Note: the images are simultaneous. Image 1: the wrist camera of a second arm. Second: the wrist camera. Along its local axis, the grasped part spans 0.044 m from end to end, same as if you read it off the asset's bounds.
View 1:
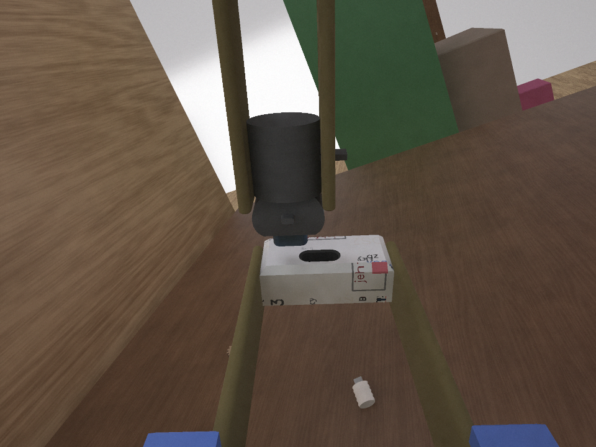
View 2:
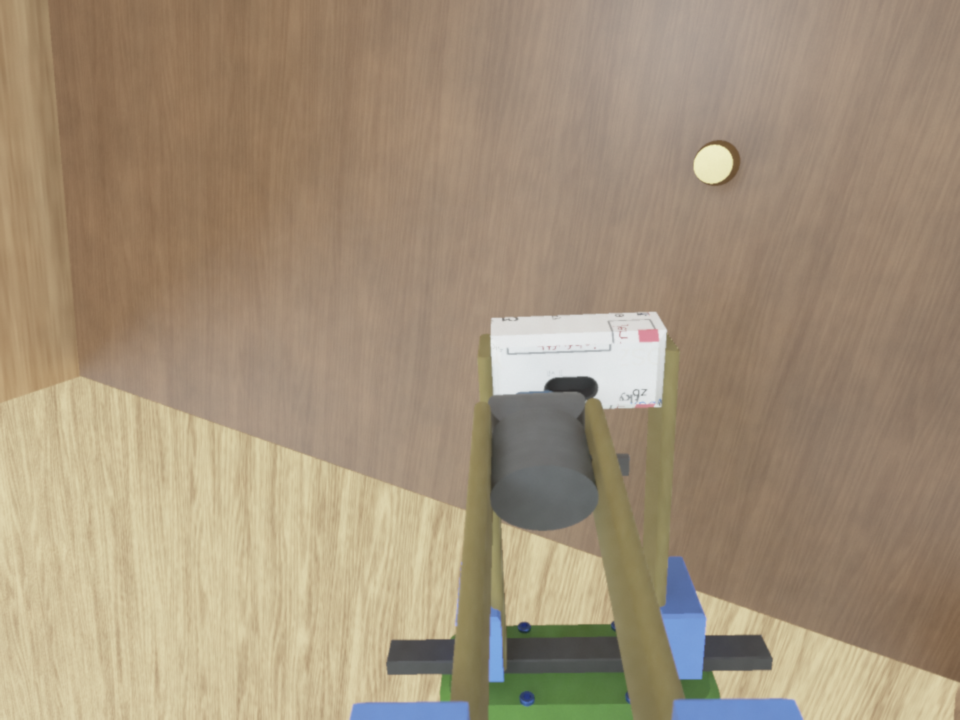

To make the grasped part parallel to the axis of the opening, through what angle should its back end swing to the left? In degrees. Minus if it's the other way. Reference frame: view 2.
0
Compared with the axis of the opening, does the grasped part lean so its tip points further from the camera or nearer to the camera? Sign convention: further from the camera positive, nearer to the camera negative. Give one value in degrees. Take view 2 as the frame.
0
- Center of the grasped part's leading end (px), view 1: (290, 242)
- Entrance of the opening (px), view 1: (319, 255)
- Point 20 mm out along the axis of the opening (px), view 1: (318, 206)
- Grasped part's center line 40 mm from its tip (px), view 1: (283, 132)
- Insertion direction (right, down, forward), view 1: [0.05, 0.87, 0.48]
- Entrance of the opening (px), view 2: (571, 389)
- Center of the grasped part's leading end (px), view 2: (534, 398)
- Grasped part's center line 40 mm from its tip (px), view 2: (542, 486)
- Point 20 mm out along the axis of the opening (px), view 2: (578, 425)
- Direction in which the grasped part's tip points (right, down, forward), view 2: [0.03, -0.42, 0.91]
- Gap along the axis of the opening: 0.6 cm
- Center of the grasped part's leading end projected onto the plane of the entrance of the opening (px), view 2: (533, 389)
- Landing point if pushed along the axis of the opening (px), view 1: (291, 255)
